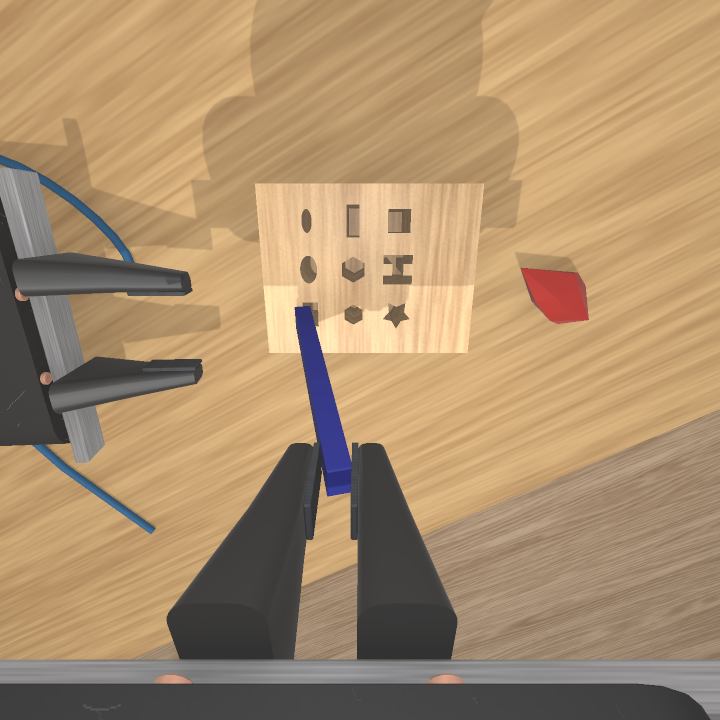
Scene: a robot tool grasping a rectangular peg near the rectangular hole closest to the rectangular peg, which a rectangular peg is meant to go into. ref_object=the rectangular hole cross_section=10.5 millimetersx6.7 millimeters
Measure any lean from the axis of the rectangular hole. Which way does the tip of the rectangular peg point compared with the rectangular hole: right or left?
Left
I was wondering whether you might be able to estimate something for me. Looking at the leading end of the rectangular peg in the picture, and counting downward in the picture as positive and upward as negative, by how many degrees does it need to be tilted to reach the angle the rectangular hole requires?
+17°
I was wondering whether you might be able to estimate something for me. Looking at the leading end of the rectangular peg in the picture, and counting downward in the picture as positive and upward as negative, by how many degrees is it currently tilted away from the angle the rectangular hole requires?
-17°
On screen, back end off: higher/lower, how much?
Lower, 17°
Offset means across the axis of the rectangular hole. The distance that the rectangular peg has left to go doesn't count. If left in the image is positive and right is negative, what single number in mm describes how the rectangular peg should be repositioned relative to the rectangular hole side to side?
-2.9 mm
